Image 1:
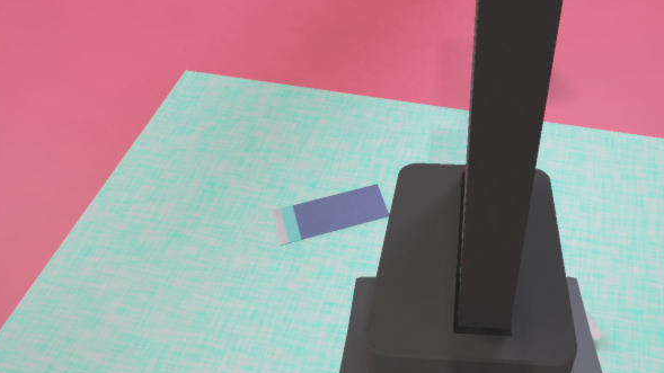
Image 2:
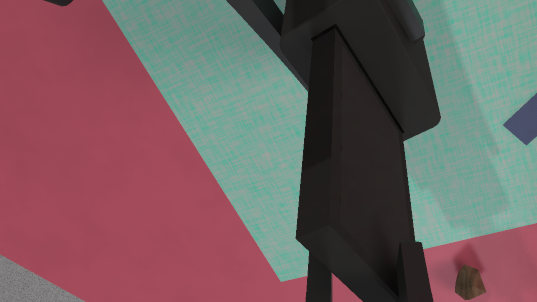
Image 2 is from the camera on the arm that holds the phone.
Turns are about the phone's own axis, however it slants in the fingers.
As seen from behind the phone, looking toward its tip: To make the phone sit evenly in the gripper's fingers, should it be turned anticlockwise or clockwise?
clockwise
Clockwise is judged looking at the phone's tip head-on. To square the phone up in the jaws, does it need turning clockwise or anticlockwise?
anticlockwise
